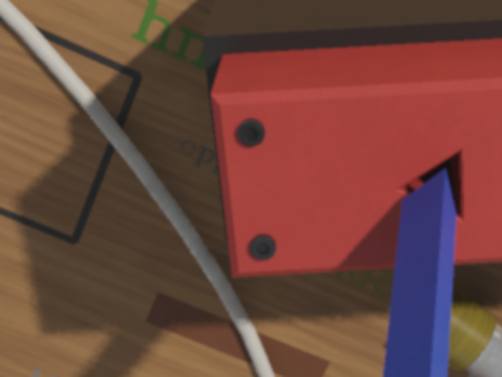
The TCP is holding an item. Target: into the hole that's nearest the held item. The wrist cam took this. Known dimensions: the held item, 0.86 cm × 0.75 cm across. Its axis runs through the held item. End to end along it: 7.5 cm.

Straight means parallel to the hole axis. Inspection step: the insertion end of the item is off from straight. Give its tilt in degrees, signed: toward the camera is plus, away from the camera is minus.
13°
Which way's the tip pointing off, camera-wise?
Toward the camera.
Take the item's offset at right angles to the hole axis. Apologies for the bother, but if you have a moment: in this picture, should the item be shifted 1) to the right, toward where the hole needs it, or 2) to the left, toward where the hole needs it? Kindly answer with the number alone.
1
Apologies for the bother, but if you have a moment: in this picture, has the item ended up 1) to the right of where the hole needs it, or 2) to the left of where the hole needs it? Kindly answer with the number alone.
2
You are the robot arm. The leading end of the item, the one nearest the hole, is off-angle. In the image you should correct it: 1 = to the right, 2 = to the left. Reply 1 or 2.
2
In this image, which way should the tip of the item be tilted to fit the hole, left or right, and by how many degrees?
Left, 8 degrees
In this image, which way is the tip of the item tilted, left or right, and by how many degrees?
Right, 8 degrees
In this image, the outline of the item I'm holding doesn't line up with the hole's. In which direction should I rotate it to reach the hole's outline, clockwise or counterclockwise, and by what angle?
Clockwise, 10°.
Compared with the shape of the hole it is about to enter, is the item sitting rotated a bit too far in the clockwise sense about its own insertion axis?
No
